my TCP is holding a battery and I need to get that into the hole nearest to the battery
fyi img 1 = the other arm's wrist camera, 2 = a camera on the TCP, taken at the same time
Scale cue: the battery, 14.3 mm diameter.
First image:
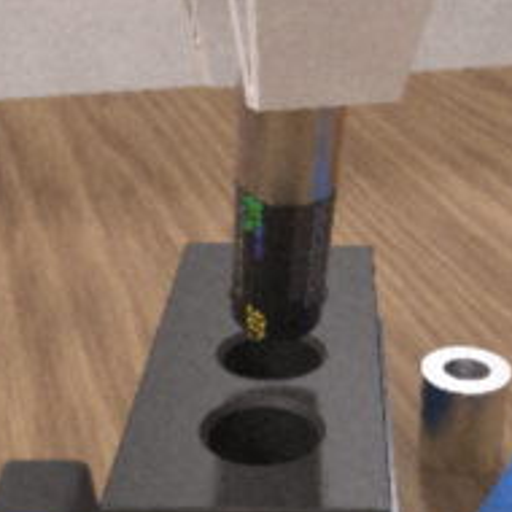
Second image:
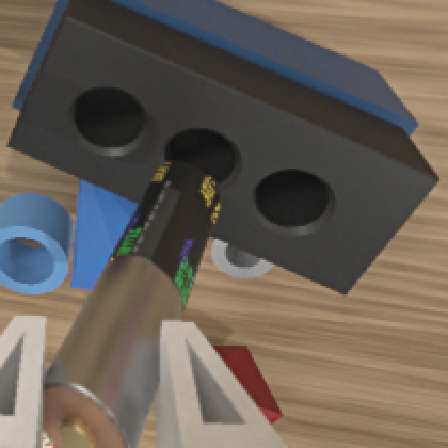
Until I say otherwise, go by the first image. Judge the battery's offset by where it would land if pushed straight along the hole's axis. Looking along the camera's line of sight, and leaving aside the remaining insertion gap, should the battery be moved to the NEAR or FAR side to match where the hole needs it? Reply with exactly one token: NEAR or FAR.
FAR

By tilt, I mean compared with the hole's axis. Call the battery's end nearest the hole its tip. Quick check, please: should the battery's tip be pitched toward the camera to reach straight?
Yes

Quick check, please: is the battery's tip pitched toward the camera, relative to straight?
No

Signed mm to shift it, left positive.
0.9 mm

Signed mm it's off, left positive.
-0.9 mm

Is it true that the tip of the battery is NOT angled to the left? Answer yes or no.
no

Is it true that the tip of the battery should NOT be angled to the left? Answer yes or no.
yes
